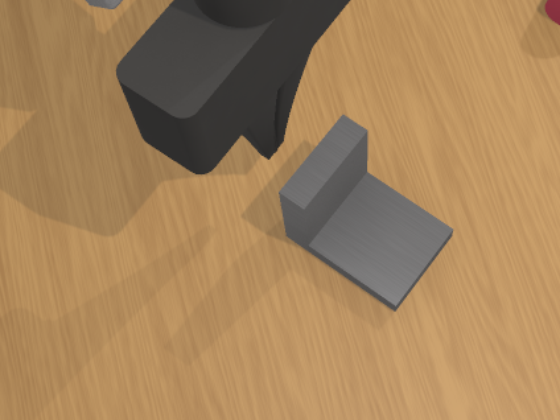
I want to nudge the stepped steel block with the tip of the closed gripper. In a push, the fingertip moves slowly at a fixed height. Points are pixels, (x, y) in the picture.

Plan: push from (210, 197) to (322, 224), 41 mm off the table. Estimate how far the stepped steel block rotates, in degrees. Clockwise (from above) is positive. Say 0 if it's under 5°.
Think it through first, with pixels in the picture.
In the picture, it goes mostly right.
The center of mass is at (347, 206). Projected to the push's height, it's at (346, 192).
The push's line passes below the center of mass.
Pushing right, below the center of mass, turns it counterclockwise.
Answer: -29
